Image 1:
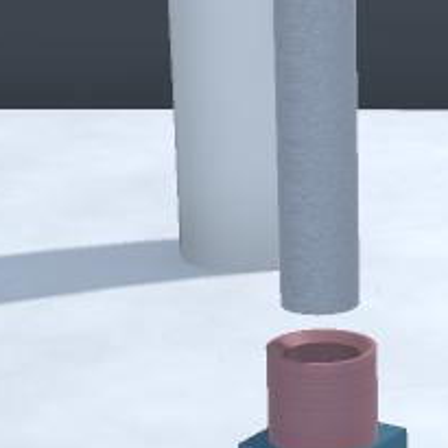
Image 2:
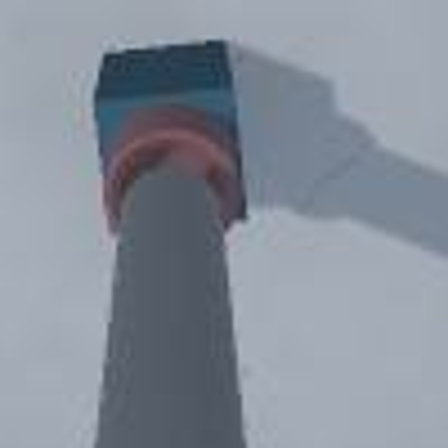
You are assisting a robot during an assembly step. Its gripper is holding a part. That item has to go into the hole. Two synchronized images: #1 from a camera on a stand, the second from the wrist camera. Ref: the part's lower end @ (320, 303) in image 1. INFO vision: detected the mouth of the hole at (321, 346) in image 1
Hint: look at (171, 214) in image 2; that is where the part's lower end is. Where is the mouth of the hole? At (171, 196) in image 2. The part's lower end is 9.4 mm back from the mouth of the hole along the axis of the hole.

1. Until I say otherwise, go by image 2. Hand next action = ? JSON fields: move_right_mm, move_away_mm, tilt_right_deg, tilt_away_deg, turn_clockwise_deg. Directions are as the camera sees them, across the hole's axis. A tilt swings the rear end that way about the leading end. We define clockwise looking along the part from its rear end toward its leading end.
{"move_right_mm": 0.0, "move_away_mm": -0.1, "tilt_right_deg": 0, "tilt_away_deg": 0, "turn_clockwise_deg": 0}
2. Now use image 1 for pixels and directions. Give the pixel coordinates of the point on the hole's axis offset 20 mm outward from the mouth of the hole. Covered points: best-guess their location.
(319, 253)
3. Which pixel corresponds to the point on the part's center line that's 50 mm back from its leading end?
(315, 61)
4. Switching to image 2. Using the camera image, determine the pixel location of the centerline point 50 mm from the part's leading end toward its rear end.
(170, 340)
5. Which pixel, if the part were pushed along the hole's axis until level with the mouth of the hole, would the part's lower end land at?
(171, 196)
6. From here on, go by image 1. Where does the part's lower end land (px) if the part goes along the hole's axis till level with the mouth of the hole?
(320, 346)
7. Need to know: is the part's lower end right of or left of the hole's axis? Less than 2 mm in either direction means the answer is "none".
none
